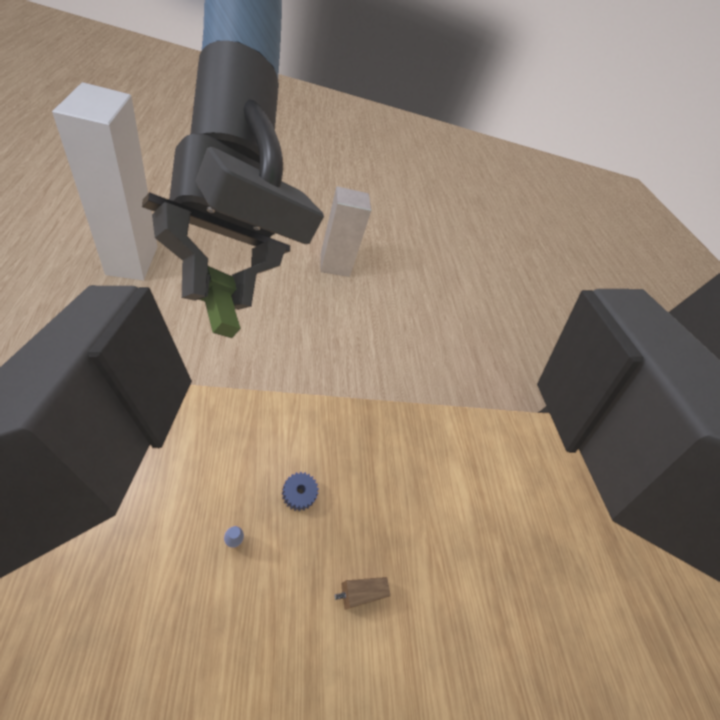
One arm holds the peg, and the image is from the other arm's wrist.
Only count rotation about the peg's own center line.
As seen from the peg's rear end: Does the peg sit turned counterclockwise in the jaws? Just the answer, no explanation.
yes
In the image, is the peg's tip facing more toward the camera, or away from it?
toward
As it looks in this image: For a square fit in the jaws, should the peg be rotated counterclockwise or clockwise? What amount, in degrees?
counterclockwise, 9 degrees
